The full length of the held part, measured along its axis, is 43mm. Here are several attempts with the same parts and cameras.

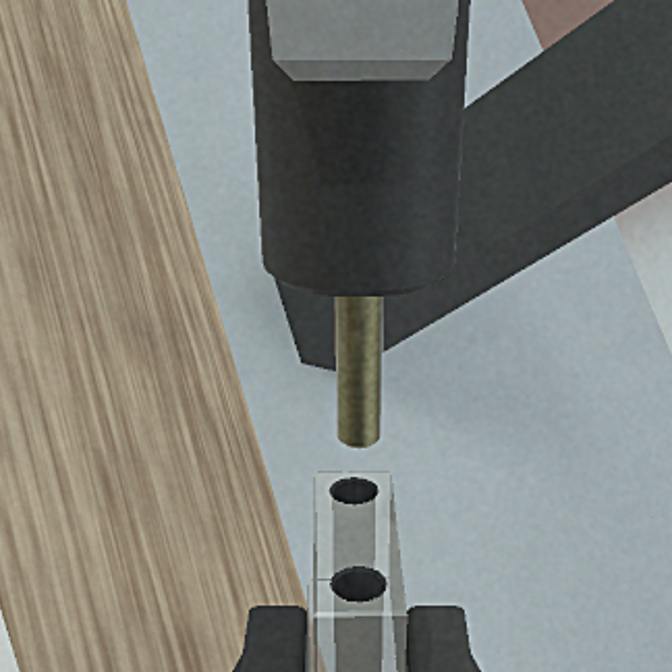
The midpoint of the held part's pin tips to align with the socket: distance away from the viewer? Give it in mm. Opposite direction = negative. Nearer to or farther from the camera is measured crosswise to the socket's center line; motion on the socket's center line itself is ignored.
0.0
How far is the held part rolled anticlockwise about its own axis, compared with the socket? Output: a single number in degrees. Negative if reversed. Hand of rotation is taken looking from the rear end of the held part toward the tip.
0
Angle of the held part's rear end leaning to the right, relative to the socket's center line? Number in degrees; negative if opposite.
0

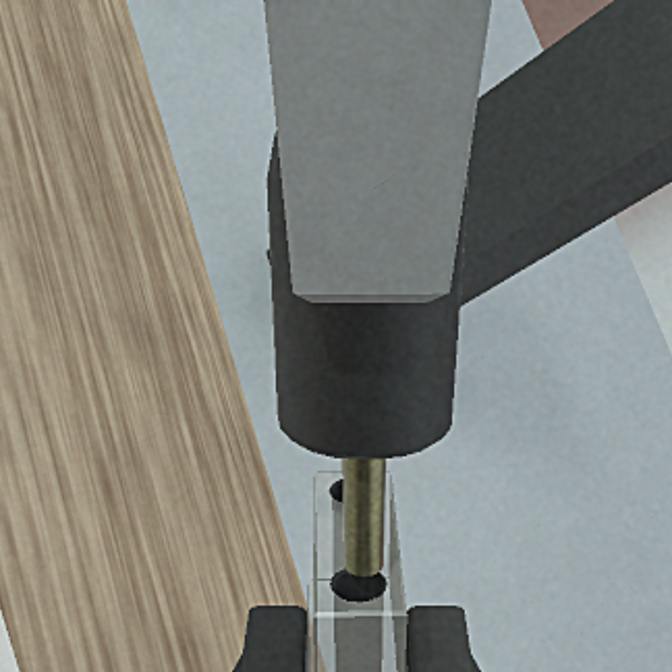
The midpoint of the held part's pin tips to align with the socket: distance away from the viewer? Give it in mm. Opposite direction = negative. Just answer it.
0.0
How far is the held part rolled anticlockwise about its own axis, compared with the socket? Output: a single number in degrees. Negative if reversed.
0
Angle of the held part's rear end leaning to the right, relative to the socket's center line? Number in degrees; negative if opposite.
0

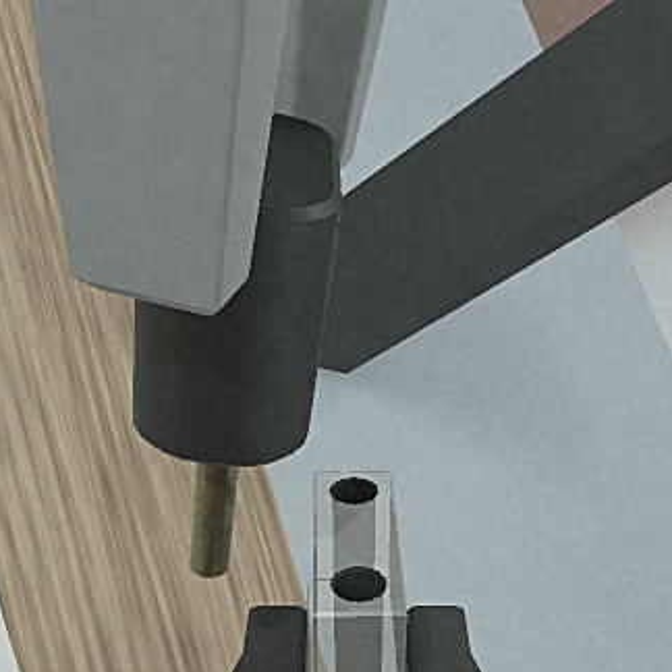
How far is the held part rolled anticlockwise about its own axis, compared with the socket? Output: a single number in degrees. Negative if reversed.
0
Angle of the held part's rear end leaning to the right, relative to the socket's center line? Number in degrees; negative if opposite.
9
